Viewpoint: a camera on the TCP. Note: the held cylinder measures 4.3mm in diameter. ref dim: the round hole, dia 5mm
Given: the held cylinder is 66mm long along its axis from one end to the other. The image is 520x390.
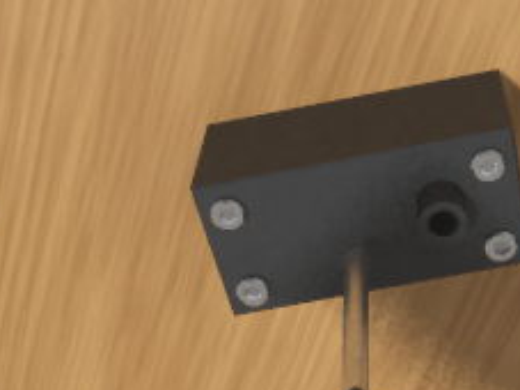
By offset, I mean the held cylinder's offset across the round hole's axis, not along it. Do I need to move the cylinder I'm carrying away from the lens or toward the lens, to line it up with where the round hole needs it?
I need to move it toward the lens.
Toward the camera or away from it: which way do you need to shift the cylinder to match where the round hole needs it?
Toward
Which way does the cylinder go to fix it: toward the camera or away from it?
Toward the camera, 5.1 mm.
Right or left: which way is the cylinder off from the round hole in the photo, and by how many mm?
Left, 15.5 mm
